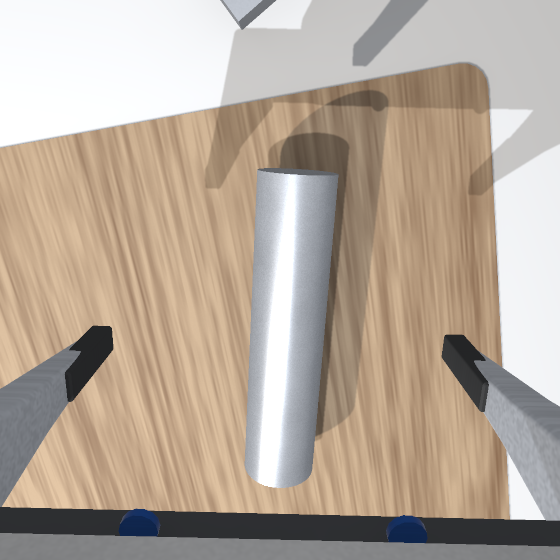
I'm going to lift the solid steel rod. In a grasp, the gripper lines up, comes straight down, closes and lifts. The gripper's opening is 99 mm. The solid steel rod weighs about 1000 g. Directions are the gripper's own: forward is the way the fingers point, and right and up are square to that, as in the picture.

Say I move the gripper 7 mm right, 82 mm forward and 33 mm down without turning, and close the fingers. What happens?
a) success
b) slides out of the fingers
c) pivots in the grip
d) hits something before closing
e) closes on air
a

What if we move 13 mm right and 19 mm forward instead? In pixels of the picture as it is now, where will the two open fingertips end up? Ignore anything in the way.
(169, 318) and (462, 325)
